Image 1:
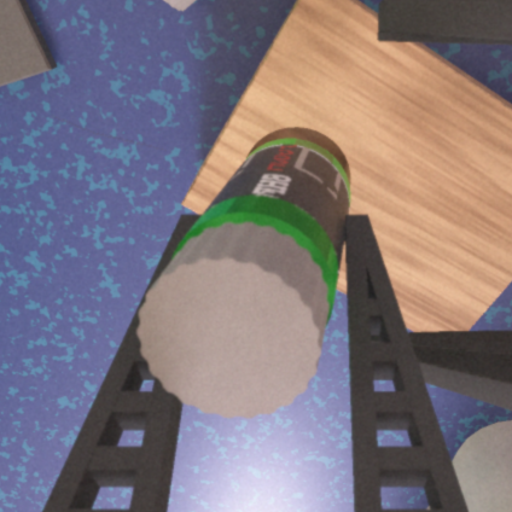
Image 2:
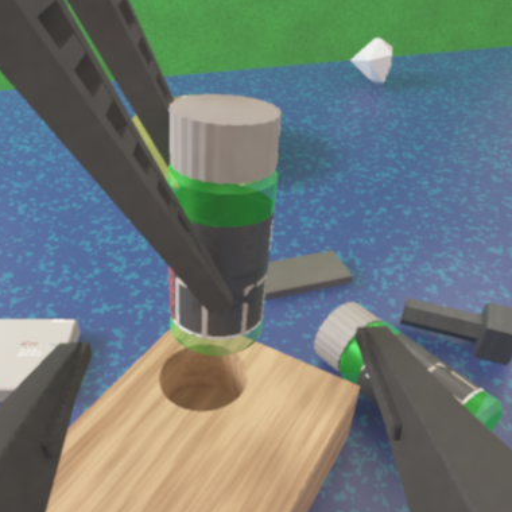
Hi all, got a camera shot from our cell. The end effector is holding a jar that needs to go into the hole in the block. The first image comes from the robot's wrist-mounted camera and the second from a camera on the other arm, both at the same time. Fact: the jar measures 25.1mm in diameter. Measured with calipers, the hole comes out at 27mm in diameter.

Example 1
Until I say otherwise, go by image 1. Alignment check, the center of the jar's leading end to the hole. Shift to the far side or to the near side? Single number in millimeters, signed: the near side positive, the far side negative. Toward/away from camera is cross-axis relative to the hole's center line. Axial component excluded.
-4.0
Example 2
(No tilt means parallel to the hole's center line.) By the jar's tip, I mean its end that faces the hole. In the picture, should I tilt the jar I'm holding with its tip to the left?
Yes
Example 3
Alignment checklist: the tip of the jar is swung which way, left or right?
right
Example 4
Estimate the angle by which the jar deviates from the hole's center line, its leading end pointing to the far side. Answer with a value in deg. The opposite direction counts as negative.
2.4
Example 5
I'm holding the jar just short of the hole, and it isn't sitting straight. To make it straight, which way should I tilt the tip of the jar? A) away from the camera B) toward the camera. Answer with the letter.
B
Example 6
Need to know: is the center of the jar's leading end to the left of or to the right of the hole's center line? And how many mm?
Left, 0.4 mm
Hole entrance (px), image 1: (296, 180)
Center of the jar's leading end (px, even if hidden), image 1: (293, 192)
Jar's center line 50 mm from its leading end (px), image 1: (244, 303)
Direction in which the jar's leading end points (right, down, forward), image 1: [0.10, -0.37, 0.92]
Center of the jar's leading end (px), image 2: (215, 331)
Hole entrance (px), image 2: (203, 375)
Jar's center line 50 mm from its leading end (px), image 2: (223, 155)
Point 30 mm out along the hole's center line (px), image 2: (199, 300)
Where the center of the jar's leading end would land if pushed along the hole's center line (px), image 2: (217, 375)
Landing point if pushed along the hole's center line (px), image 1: (296, 164)
